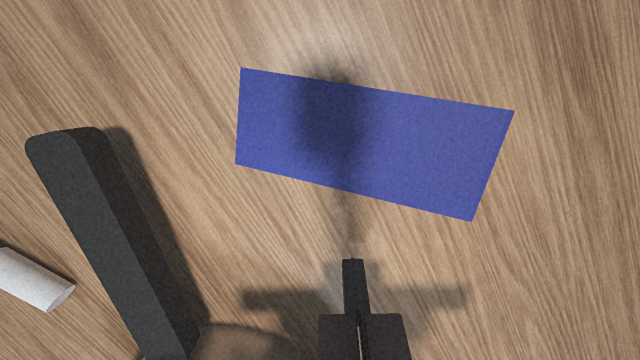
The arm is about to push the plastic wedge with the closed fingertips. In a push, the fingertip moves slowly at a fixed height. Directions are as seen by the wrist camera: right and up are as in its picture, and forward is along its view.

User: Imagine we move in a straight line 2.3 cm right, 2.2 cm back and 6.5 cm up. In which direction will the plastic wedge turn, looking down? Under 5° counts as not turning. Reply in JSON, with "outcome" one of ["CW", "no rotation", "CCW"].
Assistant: {"outcome": "CCW"}

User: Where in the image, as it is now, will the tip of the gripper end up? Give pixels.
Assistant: (412, 130)

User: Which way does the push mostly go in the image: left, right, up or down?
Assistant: up

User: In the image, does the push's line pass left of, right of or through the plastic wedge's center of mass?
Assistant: Right of it
